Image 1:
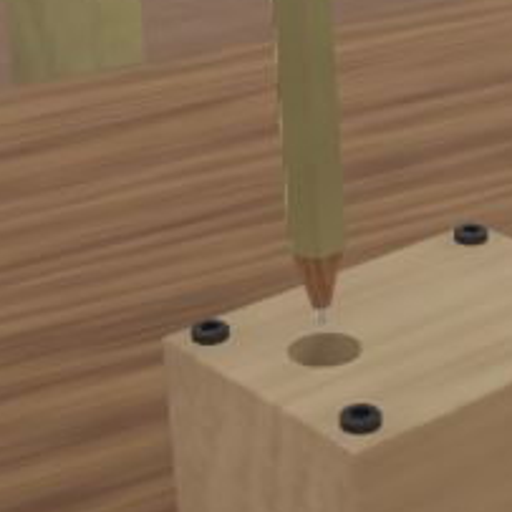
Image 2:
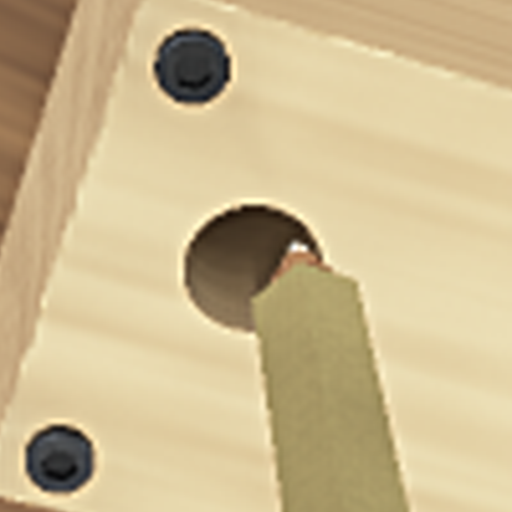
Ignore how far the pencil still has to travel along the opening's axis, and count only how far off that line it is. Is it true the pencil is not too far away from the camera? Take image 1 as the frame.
No
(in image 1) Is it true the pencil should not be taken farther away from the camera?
Yes
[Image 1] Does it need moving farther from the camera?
No.
